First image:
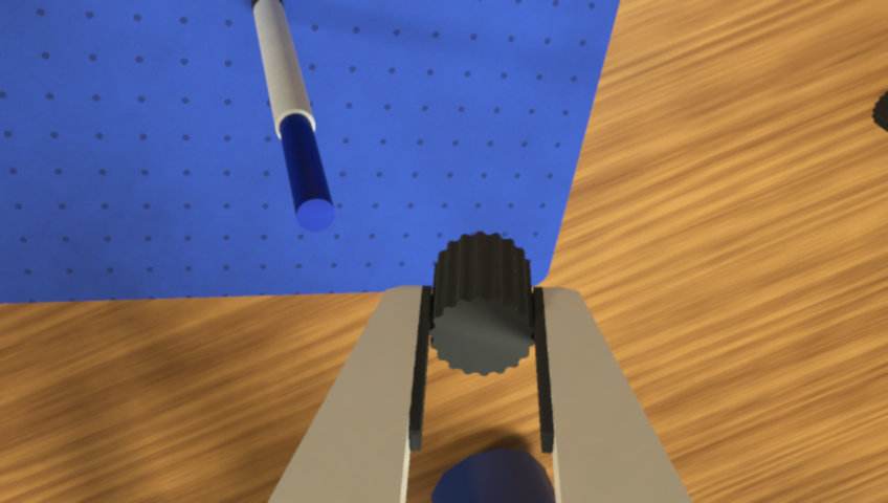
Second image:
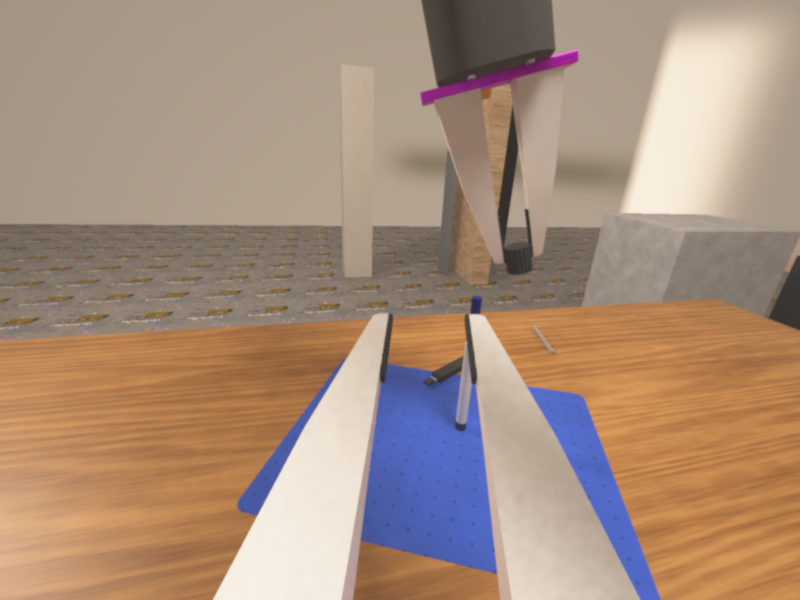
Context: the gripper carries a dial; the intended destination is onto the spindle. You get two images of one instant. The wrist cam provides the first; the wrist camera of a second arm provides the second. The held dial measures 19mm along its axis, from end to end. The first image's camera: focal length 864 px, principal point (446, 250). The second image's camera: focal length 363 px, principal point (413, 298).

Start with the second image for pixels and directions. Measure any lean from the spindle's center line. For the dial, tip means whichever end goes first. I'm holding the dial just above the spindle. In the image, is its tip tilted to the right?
Yes

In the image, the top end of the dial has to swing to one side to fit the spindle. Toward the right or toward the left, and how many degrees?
Toward the right, 16°

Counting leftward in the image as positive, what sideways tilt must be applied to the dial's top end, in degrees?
-16°

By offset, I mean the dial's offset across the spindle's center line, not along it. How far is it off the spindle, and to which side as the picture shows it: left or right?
28.7 mm to the right

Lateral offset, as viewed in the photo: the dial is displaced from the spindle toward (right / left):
Right

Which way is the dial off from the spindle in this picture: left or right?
right

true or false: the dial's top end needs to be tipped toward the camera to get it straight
false

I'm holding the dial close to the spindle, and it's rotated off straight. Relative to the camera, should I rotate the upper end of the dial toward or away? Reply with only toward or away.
away
